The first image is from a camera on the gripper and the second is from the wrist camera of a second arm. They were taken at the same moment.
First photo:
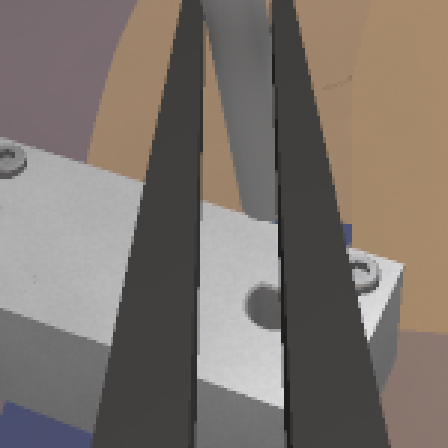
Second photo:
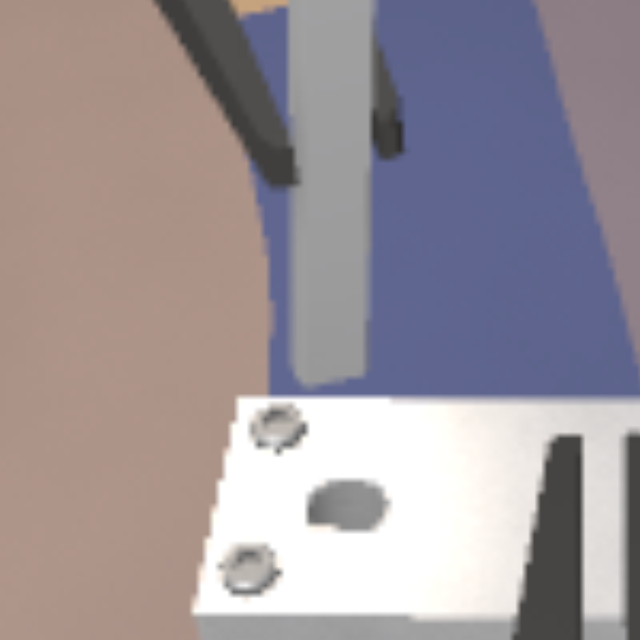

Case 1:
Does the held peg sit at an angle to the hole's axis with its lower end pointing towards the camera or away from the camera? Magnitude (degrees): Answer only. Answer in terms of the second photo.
Towards, 2°

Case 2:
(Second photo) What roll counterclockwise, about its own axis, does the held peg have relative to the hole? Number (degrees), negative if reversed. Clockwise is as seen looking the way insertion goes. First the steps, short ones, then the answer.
Across its lower end, its midline runs from [294, 374] to [365, 359]
Matched to the hole, that would run from [293, 363] to [366, 370]
So it's rolled about 24° counterclockwise
So: 24

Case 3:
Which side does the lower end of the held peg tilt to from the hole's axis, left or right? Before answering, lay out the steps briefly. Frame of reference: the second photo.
Lower end at [329, 367]
30 mm back along its center line: [331, 148]
If it were straight, that would be at [291, 158]
The difference has a component of 41.0 px right
At about 10.36 px/mm, that's 41.0 / 10.36 = 4.0 mm
Its tail end leans asin(4.0 / 30) = 8° that way, so its lower end points left
So: Left
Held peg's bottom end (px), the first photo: [269, 200]
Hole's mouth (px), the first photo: [276, 304]
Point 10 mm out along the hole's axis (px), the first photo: [277, 256]
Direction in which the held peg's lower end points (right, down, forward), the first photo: [0.13, 0.83, 0.55]
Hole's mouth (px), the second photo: [346, 507]
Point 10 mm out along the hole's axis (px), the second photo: [335, 451]
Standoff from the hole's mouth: 22.2 mm
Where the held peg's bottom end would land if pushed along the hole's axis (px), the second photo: [354, 497]
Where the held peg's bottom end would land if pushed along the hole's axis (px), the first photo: [268, 309]

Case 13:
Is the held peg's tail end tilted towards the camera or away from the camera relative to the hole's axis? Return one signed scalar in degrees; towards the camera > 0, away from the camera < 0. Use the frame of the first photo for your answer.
1
